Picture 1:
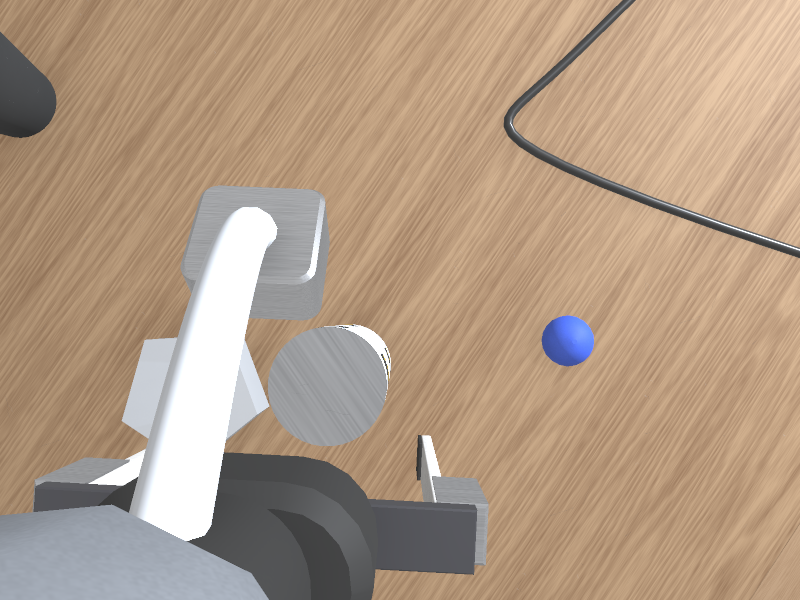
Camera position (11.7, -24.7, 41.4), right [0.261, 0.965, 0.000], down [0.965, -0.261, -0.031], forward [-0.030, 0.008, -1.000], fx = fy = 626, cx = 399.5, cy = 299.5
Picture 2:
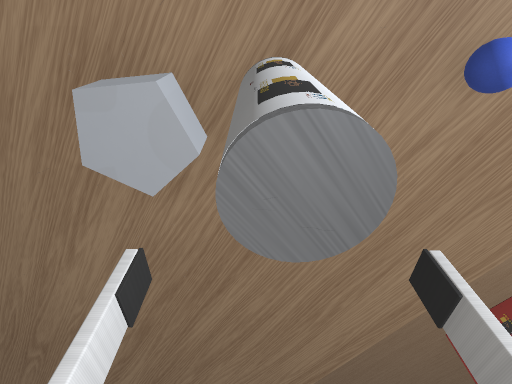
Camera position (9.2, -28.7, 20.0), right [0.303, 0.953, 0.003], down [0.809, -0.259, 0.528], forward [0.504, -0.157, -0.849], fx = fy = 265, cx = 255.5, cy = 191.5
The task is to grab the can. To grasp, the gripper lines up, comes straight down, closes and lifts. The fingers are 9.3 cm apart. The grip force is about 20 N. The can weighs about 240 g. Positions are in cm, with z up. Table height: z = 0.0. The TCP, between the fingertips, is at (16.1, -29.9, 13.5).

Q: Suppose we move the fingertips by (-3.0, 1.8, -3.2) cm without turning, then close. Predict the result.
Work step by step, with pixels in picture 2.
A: Open fingertips: (178, 135) and (421, 137)
Their height above the table: 10.2 cm
Way in: clear.
The fingers overlap it by 3.2 cm from their tips.
Width at the pads: 5.2 cm
Once gripped, the pads press on it head-on.
Weight: about 240 g
Center of mass: (283, 127), 0.8 cm horizontally from the middle of where it's gripped
The pads can hold that.
Answer: It's held firmly, and lifts cleanly.
